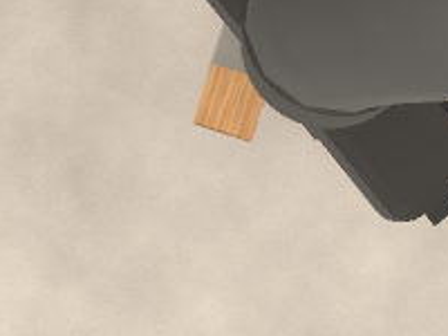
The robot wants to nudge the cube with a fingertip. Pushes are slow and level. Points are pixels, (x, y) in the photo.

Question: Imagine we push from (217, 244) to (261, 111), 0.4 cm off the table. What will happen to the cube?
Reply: It slides, and turns counterclockwise by about 55° (seen from above).
